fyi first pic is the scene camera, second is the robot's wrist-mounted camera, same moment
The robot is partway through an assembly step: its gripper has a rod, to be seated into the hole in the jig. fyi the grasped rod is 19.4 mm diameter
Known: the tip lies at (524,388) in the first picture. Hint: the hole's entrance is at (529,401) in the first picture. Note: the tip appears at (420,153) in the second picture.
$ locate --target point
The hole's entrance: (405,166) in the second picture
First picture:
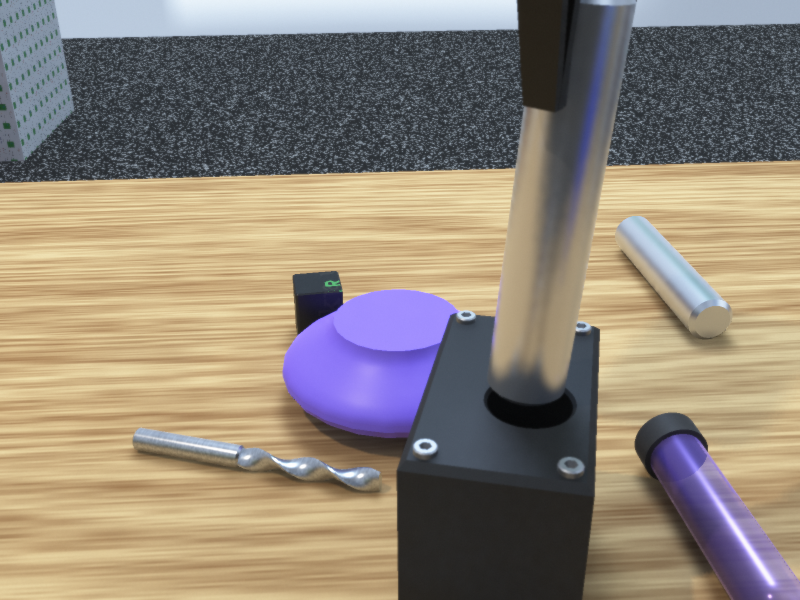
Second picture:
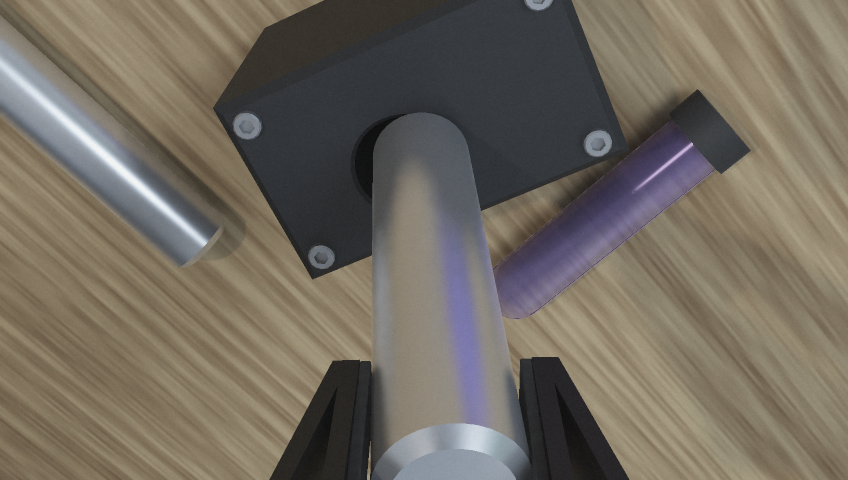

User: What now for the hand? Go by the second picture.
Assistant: Tilt the rod's rear end 3° left and 3° closer to the camera, pivoting on its tip. Shift the rod 2.9 mm left and 3.5 mm farther from the camera. Then slide it straight in.
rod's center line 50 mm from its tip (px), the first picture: (554,202)
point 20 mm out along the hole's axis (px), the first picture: (535,331)
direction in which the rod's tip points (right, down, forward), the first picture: [-0.07, 0.89, 0.46]
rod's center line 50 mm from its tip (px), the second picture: (433,285)
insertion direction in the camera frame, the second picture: [0.00, -0.45, 0.90]
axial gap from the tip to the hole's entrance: 0.8 mm
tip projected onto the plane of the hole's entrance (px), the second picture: (420,151)
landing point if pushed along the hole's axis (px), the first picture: (524,391)
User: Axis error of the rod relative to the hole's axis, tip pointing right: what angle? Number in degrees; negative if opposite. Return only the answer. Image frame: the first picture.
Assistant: -4
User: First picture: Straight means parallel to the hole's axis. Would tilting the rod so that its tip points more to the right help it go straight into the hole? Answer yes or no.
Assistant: yes
